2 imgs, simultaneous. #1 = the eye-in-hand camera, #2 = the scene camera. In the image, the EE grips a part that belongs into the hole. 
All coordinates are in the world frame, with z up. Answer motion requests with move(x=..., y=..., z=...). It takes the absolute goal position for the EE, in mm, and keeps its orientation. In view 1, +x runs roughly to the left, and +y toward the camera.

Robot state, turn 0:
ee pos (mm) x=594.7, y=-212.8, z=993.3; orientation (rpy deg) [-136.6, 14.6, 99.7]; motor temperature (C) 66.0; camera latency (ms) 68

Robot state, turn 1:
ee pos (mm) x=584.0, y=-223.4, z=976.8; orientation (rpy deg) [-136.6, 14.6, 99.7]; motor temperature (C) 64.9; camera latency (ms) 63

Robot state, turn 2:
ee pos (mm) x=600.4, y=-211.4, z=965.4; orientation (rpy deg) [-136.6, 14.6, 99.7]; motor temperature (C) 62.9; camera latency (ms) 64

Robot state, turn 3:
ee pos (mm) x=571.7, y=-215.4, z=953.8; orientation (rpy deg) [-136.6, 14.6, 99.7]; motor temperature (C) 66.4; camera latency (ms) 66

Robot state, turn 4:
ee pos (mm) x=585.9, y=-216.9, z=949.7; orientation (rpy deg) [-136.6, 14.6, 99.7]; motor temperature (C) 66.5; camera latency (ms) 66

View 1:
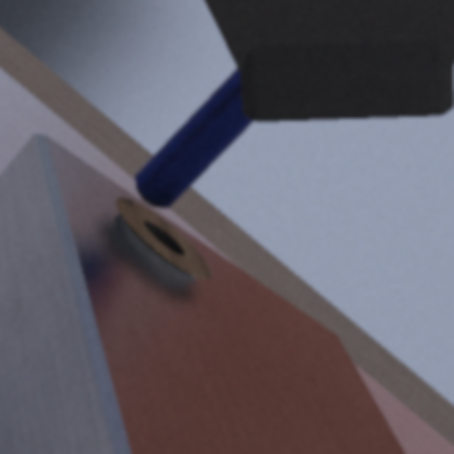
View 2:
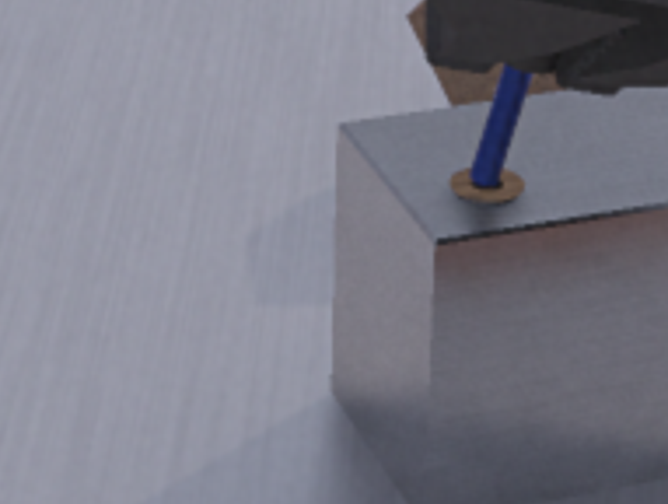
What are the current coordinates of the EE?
x=585.9, y=-216.9, z=949.7

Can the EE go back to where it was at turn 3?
move(x=571.7, y=-215.4, z=953.8)

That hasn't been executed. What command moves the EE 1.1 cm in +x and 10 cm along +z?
move(x=596.9, y=-216.9, z=1049.7)
